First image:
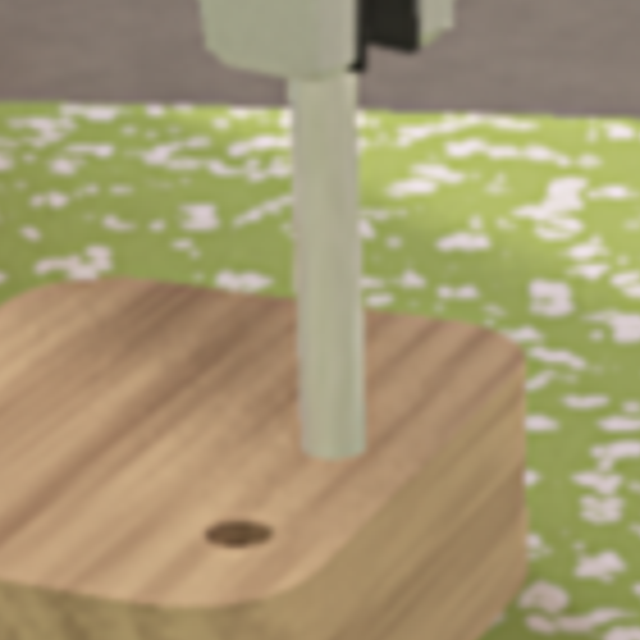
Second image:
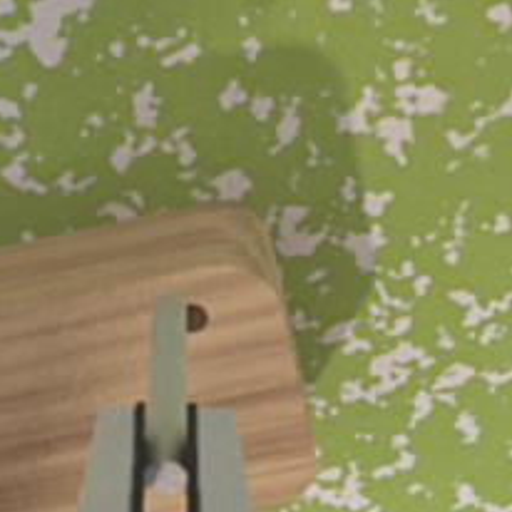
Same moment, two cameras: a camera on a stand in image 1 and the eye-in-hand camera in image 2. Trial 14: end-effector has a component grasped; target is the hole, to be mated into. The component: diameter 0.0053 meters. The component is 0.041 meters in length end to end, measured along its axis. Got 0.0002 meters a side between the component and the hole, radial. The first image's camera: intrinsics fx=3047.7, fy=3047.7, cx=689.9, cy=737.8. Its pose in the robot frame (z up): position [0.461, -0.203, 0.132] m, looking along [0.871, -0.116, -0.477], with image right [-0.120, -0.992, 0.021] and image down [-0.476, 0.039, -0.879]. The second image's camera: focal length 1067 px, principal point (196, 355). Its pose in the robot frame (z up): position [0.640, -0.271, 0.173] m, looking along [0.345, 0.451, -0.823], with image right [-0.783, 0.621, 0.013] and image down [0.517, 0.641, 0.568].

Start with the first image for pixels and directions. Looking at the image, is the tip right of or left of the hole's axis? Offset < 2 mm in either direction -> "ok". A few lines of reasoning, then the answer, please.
Tip at (333, 446), hole at (239, 533)
Gap along the axis ≈ 8.6 mm
Pushed straight in, it lands at (337, 540)
Its miss has a component of 97.6 px right
Scale that way ≈ 11.92 px/mm
Offset = 97.6 / 11.92 = 8.2 mm
So: right

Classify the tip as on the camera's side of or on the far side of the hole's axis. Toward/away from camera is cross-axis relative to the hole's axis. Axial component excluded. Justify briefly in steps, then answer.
The first image: tip at (333, 446), hole at (239, 533)
The second image: tip at (169, 306), hole at (191, 318)
Let g be the gap along the axis, d the offset away from the first image's camera, and s the offset to the right in the first image
s ≈ 8.2 mm
In the first image it looks 6.8 mm out along the axis: 0.91 g + 0.42 d - 0.01 s = 6.8
In the second image it looks -3.4 mm across the axis (right is positive): -0.78 d - 0.62 s = -3.4
Solving: g = 8.6 mm, d = -2.2 mm
So: camera's side

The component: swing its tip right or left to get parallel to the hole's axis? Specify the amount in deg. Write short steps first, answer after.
Tip at (333, 446)
30 mm back along its center line: (322, 92)
If it were straight, that would be at (320, 92)
The difference has a component of 2.7 px right
At about 12.83 px/mm, that's 2.7 / 12.83 = 0.2 mm
Its back end leans asin(0.2 / 30) = 0° that way
So: 0°

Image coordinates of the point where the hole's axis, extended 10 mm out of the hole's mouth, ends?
(233, 423)

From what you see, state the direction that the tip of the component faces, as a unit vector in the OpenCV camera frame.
[-0.03, 0.88, 0.47]

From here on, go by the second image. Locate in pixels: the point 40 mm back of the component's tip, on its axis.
(165, 474)

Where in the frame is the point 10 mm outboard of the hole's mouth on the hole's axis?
(192, 352)

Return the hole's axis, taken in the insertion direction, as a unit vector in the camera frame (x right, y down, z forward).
[-0.01, -0.57, 0.82]

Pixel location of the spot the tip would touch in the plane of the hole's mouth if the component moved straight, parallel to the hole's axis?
(170, 278)
